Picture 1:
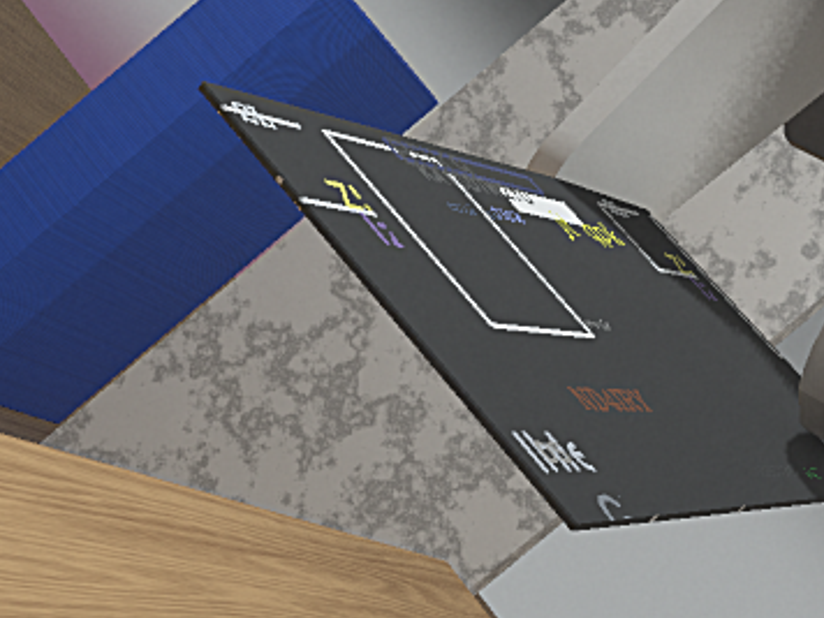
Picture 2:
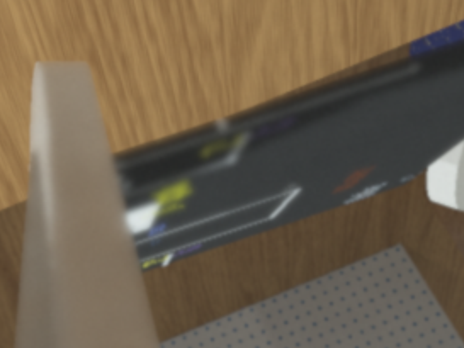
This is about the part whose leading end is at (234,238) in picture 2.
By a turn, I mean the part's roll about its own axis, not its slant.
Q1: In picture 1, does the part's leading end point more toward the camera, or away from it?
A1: toward
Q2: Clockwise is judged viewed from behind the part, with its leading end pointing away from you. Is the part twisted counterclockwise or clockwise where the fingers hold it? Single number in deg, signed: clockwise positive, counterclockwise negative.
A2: -17
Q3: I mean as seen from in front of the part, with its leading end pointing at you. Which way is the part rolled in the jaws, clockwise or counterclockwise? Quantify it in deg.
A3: clockwise, 17 degrees
